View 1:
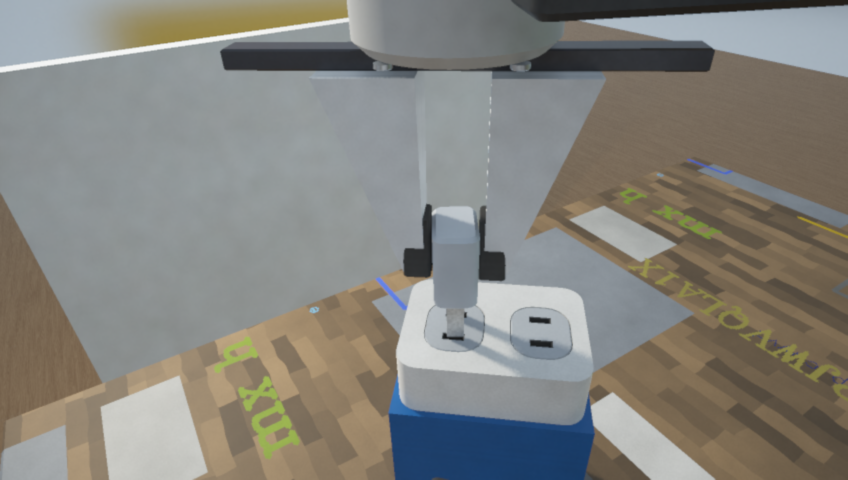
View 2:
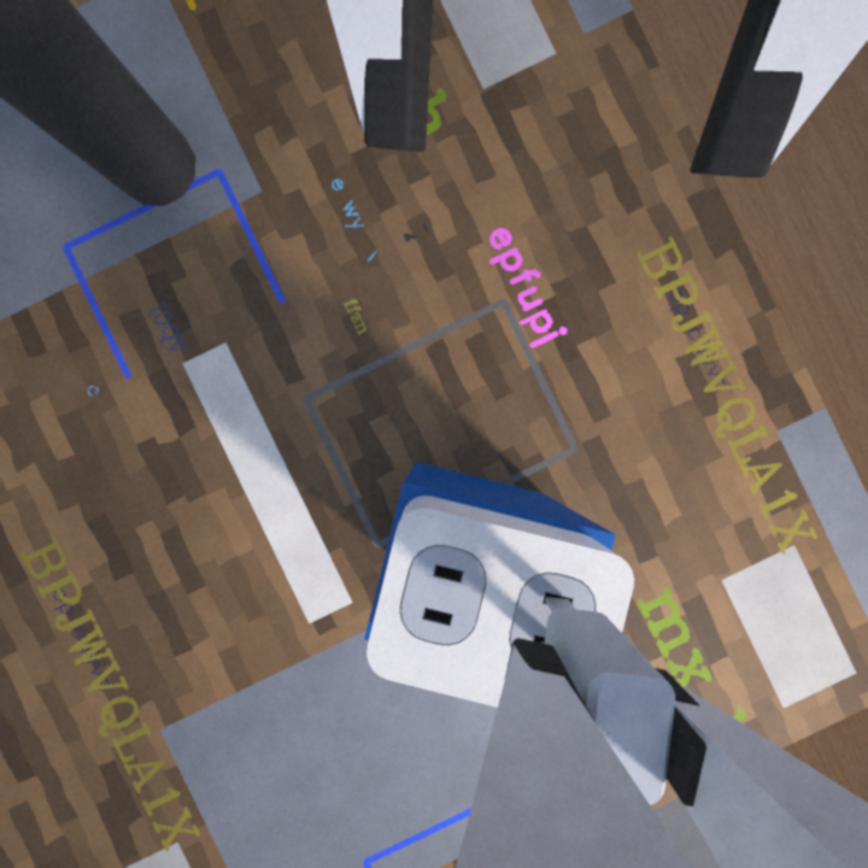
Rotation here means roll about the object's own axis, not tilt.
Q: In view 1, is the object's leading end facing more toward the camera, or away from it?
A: Away

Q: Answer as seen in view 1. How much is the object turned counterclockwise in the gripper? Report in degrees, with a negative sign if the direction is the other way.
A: 6.0

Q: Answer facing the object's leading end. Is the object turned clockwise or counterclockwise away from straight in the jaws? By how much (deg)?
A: Clockwise, 6.0 deg

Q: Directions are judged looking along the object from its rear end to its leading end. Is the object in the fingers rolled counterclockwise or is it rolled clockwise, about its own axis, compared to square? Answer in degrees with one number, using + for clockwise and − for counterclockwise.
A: -6.0

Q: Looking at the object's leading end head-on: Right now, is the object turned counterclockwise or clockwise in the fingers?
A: Clockwise
